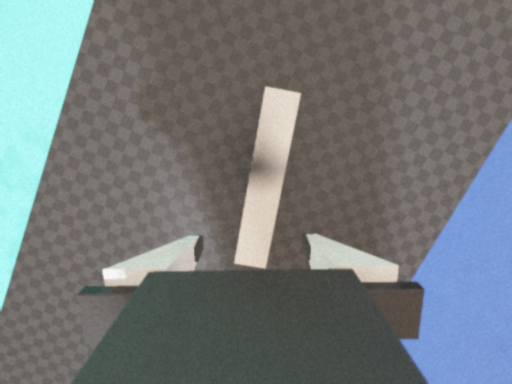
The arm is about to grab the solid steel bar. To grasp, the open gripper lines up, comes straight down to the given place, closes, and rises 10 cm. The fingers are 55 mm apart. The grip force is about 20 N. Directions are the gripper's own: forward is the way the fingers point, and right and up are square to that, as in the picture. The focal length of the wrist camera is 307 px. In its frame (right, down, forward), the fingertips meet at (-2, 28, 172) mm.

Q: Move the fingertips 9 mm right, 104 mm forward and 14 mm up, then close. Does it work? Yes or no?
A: Yes
